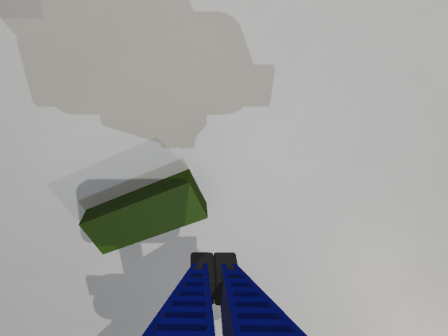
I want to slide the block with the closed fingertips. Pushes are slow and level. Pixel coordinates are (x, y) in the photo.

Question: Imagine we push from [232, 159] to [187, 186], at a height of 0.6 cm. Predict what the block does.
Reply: It slides along with almost no turn.
